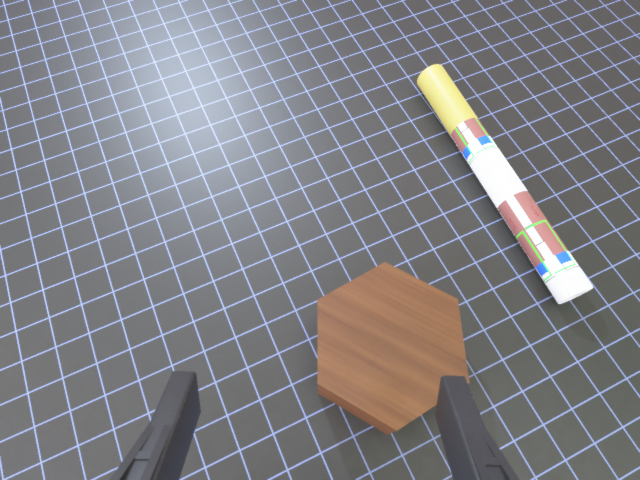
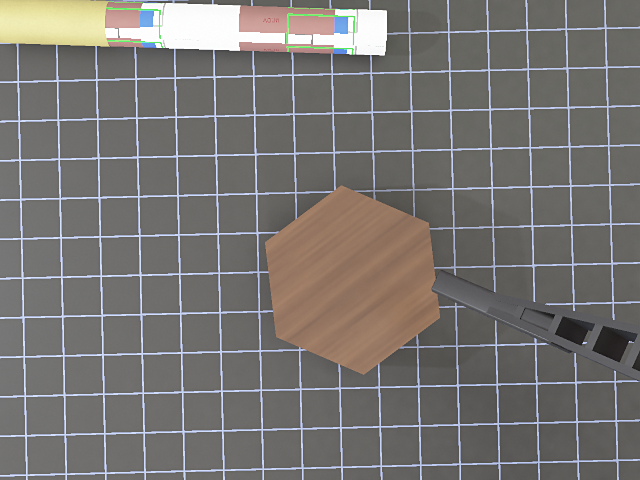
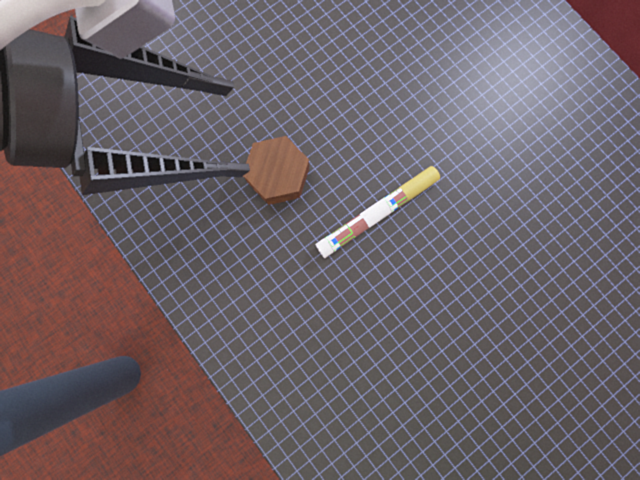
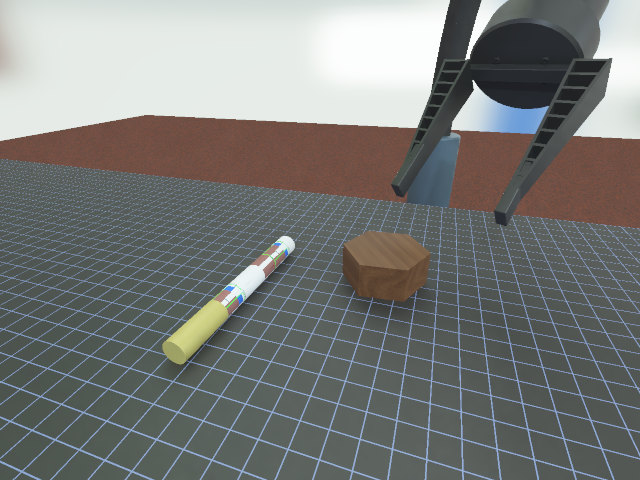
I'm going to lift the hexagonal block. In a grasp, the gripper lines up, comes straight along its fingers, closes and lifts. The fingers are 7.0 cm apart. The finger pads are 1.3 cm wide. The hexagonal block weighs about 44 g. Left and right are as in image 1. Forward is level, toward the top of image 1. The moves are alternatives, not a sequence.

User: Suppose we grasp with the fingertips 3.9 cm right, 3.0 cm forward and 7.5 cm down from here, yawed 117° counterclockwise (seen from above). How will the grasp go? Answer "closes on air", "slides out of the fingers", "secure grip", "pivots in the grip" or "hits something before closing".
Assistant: hits something before closing

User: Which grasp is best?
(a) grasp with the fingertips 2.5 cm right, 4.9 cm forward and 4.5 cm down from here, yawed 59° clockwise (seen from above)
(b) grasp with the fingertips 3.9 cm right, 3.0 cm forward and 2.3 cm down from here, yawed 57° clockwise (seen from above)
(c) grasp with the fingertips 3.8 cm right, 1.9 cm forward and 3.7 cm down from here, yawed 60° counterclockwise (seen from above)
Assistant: (c)

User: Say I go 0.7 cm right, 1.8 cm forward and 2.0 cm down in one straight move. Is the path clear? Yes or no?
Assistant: Yes

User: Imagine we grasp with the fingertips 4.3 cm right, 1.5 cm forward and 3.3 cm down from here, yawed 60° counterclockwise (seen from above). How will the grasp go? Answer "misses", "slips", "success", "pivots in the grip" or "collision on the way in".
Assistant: slips

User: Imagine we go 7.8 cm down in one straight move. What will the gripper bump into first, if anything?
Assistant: The hexagonal block

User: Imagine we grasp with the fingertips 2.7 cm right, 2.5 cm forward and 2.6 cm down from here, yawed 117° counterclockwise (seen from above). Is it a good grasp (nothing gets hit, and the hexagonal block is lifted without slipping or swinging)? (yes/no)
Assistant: no
